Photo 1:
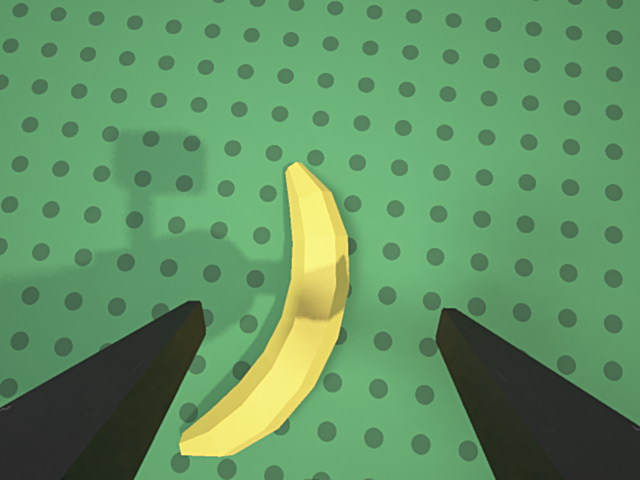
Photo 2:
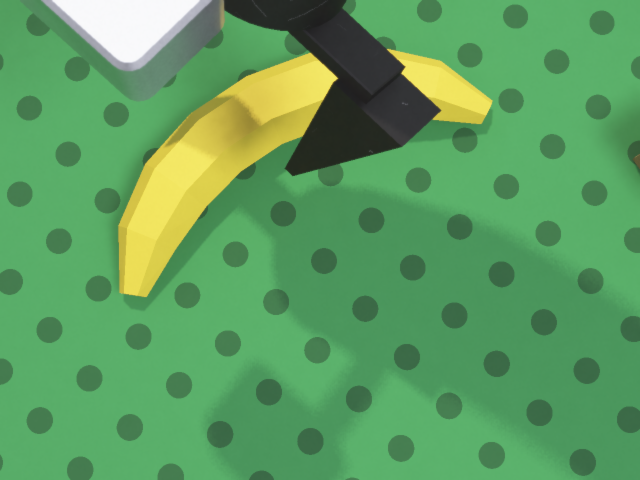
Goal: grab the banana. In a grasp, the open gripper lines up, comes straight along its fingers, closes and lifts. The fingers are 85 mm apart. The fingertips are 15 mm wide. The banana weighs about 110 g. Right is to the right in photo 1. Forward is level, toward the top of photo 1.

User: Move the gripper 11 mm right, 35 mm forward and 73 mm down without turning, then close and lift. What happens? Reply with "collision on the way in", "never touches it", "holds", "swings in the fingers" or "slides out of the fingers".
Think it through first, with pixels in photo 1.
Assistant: Open fingertips: (271, 242) and (406, 245)
Their height above the table: 8 mm
Way in: clear.
The fingers overlap it by 30 mm from their tips.
Width at the pads: 35 mm
Once gripped, the pads press on it about 5° from head-on.
Weight: about 110 g
Center of mass: (292, 320)
The pads can hold that.
Answer: holds

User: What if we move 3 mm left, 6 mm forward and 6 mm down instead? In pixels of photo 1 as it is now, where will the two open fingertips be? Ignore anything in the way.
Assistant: (203, 298) and (422, 304)

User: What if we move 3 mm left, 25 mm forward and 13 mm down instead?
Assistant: (212, 250) and (415, 255)

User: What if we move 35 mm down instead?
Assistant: (233, 306) and (409, 311)

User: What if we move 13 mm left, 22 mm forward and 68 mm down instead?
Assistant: (229, 263) and (369, 267)

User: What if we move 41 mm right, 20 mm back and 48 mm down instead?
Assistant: (318, 343) and (482, 348)

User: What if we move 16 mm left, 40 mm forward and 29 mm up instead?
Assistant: (112, 187) and (413, 194)

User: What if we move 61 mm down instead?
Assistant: (247, 301) and (395, 305)
